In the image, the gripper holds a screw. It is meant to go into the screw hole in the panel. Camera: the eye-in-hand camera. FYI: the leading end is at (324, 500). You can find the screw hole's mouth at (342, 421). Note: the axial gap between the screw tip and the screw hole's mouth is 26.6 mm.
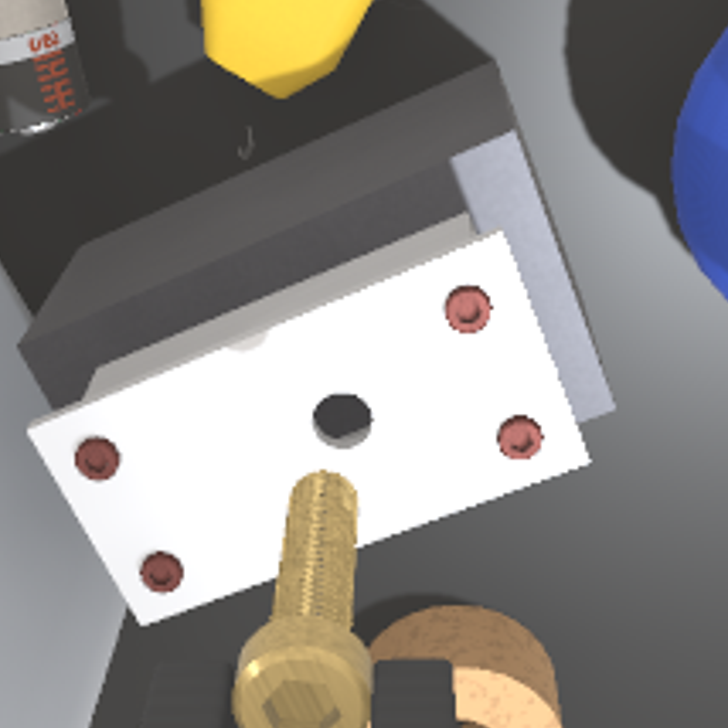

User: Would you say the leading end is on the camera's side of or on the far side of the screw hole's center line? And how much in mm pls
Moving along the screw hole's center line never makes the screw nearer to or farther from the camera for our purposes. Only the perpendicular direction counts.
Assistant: 4.3 mm to the camera's side
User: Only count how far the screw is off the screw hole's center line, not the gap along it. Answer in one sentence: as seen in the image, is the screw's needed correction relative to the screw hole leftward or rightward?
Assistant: Its needed correction is rightward.
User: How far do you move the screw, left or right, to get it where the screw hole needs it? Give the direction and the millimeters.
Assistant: 0.9 mm right
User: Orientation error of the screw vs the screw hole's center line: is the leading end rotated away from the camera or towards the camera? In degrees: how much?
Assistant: 0°
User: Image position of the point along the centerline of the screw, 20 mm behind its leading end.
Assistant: (310, 625)
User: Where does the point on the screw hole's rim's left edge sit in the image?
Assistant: (311, 417)
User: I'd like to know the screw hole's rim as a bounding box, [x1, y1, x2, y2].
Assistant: [311, 392, 373, 449]
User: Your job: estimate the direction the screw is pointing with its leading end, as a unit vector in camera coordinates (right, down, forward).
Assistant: [0.06, -0.53, 0.85]
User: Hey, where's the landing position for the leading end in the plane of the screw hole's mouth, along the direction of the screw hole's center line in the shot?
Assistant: (337, 379)
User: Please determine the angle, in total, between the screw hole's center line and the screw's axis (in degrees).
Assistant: 0
